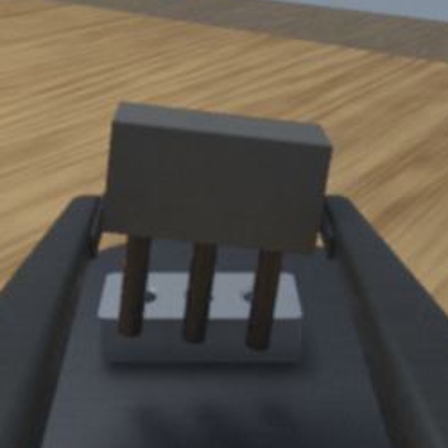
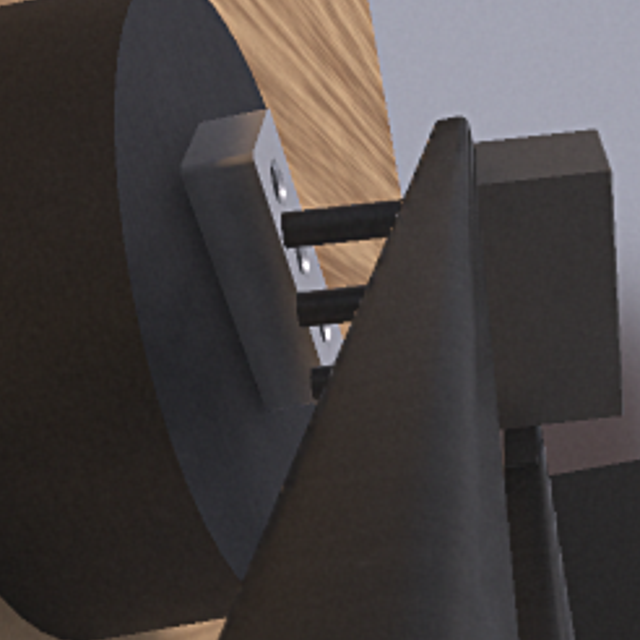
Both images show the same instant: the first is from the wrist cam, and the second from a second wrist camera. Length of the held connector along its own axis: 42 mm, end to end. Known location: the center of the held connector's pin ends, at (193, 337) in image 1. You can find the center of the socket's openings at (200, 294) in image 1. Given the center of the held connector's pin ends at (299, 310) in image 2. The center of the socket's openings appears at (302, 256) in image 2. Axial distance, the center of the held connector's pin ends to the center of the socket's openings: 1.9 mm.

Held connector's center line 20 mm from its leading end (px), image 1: (206, 239)
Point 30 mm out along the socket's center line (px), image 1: (199, 161)
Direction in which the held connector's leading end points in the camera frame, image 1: [-0.12, 0.96, 0.24]
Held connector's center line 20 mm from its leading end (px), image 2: (447, 293)
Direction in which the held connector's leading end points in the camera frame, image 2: [-0.99, 0.11, -0.01]
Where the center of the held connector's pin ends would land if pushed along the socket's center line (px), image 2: (285, 312)
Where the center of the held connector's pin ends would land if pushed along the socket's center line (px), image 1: (193, 345)
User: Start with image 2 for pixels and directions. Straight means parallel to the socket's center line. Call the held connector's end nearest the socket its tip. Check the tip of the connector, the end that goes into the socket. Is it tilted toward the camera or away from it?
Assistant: Toward the camera
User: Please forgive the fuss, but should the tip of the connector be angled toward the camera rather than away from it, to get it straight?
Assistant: No
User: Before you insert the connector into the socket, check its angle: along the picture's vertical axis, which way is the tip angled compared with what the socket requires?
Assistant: Up
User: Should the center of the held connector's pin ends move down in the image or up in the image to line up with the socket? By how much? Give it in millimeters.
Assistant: 7.3 mm up
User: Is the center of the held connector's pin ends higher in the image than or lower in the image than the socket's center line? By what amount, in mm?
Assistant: 7.3 mm lower
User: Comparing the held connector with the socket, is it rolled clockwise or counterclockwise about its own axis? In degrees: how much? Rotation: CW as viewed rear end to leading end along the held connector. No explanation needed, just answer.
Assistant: 0 degrees
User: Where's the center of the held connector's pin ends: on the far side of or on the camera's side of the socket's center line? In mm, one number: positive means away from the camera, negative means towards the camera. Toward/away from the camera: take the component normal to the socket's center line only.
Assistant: -16.2
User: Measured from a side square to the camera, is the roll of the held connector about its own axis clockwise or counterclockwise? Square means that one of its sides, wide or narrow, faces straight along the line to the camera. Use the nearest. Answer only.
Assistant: Counterclockwise
